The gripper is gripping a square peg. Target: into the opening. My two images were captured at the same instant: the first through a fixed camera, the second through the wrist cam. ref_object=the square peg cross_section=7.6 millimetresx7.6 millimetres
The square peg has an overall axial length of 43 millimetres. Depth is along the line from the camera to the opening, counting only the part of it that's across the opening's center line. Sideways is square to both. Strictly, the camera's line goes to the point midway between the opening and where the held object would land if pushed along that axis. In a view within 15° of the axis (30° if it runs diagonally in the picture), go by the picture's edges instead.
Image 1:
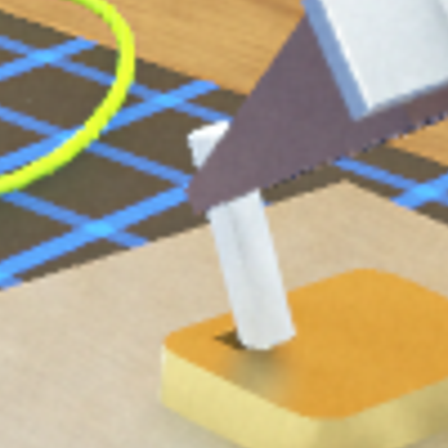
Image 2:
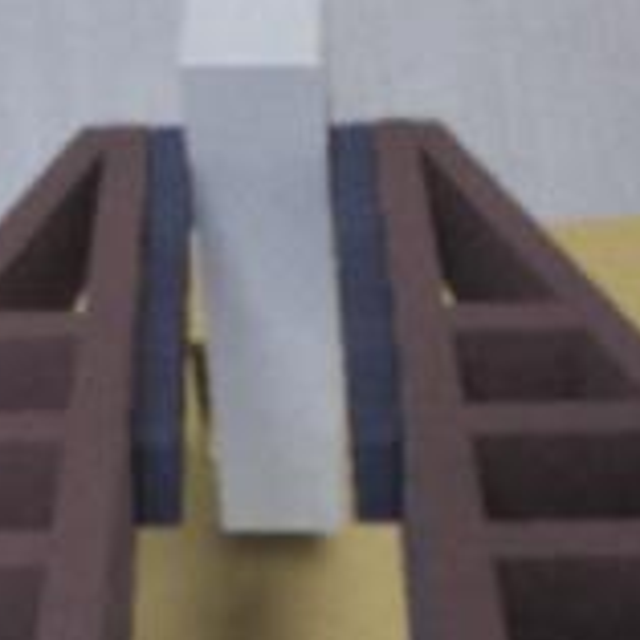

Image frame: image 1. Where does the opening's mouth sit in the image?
(240, 338)

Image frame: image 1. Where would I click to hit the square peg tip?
(268, 342)

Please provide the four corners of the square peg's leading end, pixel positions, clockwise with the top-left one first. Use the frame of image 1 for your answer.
(242, 346), (273, 333), (295, 337), (263, 350)

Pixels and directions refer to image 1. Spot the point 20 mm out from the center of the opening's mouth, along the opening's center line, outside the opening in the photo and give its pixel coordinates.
(250, 244)

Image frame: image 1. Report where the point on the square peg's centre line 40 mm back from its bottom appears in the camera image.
(219, 145)

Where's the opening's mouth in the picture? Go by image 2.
(258, 394)

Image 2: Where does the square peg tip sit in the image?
(285, 485)

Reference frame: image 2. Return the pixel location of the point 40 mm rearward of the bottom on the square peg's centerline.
(256, 52)

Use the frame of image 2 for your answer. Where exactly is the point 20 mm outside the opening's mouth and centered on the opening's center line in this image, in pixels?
(300, 286)

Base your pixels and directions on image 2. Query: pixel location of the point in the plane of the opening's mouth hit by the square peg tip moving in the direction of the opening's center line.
(282, 493)

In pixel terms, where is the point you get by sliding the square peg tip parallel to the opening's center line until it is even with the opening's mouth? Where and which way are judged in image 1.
(267, 350)

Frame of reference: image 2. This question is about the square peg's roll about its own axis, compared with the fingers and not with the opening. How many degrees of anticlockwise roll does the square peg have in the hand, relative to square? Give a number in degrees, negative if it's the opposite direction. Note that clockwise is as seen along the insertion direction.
-3

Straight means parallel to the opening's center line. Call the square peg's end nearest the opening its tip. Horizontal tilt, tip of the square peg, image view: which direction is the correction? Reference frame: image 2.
Left

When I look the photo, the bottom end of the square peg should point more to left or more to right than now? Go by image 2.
left

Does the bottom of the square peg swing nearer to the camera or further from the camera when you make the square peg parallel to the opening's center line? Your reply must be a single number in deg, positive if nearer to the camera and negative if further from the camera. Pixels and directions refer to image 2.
-14

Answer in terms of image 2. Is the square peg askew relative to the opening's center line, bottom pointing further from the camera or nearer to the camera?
nearer

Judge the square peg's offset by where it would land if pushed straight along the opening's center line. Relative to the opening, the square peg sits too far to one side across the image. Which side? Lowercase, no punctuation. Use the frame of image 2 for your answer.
right

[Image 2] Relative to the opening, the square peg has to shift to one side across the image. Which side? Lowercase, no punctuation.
left

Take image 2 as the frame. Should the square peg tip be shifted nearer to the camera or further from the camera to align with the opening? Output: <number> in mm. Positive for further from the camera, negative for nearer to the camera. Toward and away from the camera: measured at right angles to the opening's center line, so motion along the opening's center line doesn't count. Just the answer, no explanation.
5.7

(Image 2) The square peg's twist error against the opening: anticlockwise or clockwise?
The twist error is clockwise.

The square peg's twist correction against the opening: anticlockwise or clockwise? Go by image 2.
The twist correction is anticlockwise.

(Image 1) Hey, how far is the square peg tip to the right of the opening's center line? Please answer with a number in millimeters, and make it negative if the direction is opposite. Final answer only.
5.6

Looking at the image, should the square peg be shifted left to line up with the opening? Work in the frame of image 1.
Yes
